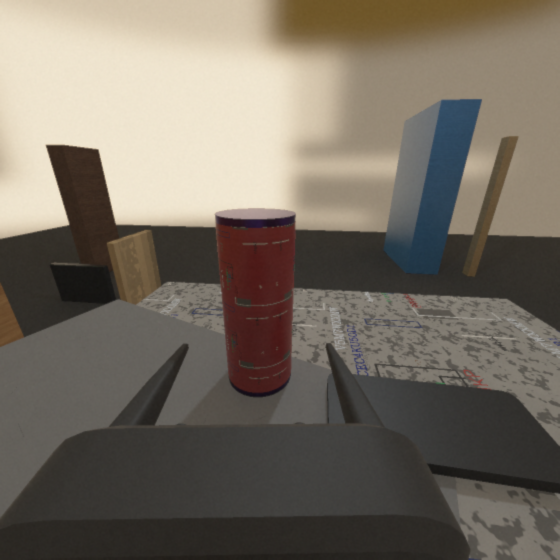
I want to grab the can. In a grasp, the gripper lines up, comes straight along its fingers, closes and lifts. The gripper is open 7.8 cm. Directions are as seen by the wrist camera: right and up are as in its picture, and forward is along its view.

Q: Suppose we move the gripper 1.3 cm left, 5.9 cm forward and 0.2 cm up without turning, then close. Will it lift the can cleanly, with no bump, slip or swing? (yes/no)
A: yes

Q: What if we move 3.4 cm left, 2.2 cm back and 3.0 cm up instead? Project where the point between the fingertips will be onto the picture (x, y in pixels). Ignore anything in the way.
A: (183, 295)

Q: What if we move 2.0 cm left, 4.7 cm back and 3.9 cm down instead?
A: (194, 477)
